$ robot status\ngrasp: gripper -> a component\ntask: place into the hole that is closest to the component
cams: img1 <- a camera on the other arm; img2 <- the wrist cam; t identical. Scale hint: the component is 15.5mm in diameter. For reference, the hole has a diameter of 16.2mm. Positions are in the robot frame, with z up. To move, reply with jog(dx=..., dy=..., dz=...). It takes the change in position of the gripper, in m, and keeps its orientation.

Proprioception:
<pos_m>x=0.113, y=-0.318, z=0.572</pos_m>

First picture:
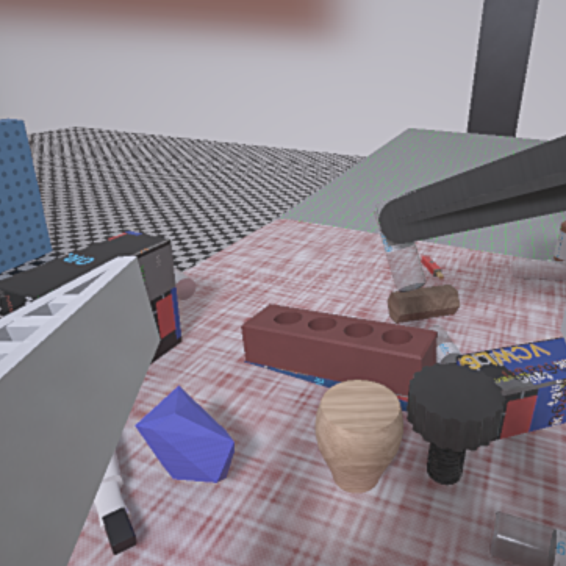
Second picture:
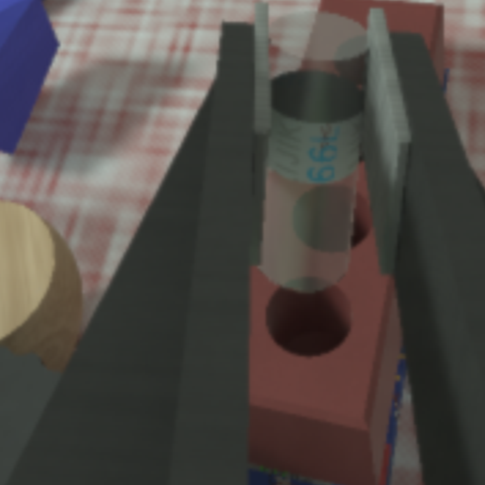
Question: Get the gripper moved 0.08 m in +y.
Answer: jog(dx=0.000, dy=0.080, dz=0.000)
